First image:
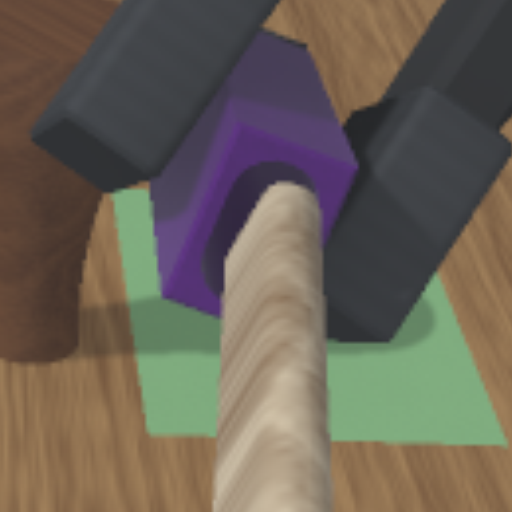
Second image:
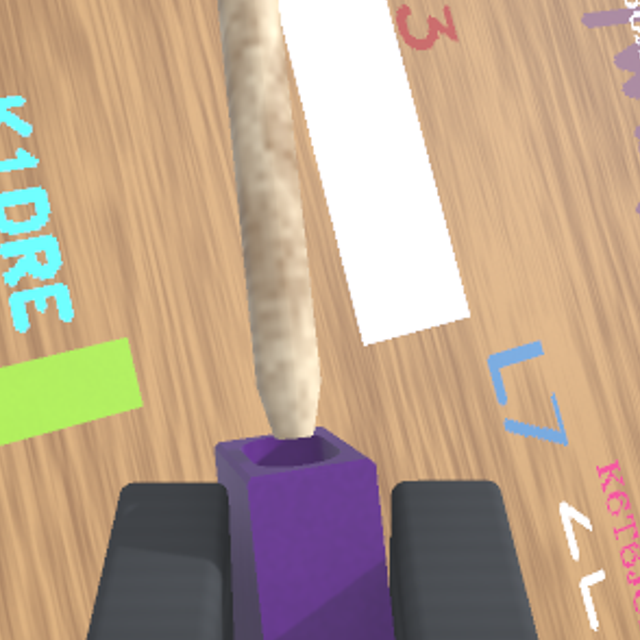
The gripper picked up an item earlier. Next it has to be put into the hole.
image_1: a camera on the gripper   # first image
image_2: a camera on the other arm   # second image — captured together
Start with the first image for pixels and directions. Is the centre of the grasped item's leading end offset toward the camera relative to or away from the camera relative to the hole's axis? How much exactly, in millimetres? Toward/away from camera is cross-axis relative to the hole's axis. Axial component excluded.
toward, 1.7 mm

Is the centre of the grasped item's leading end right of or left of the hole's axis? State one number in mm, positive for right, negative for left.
+1.2

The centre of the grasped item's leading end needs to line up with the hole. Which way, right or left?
left

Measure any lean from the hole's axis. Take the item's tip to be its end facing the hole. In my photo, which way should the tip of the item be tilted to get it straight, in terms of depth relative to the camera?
Away from the camera

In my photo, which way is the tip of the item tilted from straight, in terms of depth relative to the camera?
Toward the camera

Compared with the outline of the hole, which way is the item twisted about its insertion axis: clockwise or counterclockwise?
It's twisted clockwise.
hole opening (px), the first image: [260, 234]
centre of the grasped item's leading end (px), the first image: [272, 215]
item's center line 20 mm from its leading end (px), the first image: [271, 348]
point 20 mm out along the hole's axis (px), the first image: [285, 333]
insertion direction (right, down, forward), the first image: [-0.08, -0.25, 0.96]
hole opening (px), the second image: [289, 449]
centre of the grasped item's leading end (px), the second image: [293, 436]
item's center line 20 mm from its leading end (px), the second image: [266, 182]
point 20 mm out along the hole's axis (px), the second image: [262, 198]
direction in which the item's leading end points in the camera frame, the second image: [0.11, 0.98, -0.17]
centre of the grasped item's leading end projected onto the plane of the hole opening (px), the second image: [295, 454]
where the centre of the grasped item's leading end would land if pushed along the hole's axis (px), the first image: [270, 209]
